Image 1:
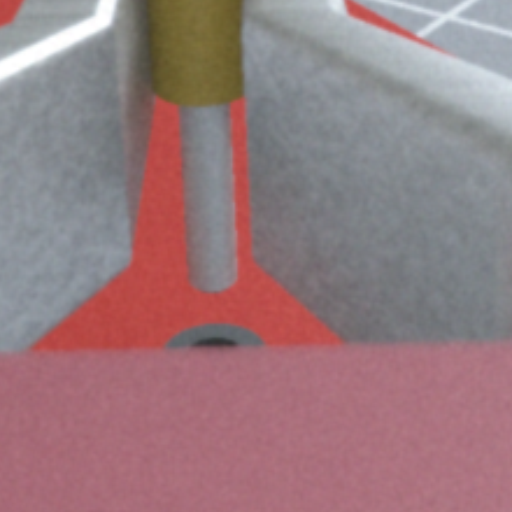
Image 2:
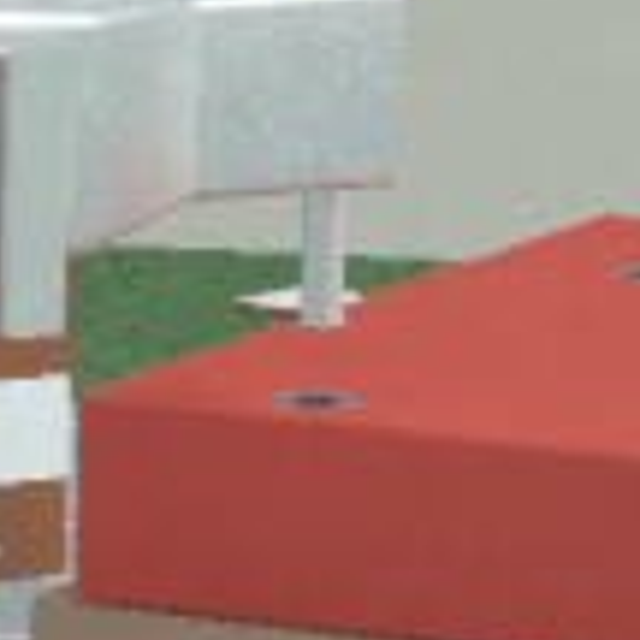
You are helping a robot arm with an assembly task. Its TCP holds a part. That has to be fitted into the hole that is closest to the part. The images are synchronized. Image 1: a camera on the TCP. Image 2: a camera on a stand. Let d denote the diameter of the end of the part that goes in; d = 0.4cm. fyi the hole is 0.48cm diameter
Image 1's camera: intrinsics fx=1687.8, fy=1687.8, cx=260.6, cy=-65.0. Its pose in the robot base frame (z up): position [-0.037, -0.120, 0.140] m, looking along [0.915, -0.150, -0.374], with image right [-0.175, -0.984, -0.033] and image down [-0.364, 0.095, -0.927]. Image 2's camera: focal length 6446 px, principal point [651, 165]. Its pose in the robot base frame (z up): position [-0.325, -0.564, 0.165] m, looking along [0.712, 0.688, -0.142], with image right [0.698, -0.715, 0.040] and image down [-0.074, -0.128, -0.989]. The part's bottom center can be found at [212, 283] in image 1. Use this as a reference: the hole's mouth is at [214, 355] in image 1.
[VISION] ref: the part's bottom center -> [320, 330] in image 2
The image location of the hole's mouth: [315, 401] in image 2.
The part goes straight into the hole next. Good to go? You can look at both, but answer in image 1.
Yes. It's lined up and straight, so slide it straight in.
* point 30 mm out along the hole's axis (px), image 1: [196, 20]
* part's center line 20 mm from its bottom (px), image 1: [202, 59]
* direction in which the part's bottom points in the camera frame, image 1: [0.03, 0.93, 0.37]
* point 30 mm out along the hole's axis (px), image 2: [325, 80]
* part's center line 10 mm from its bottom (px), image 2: [324, 223]
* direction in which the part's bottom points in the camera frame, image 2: [-0.04, 0.99, 0.14]
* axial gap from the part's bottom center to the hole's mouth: 7 mm
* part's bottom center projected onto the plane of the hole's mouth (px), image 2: [318, 401]
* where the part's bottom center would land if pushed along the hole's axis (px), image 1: [216, 353]
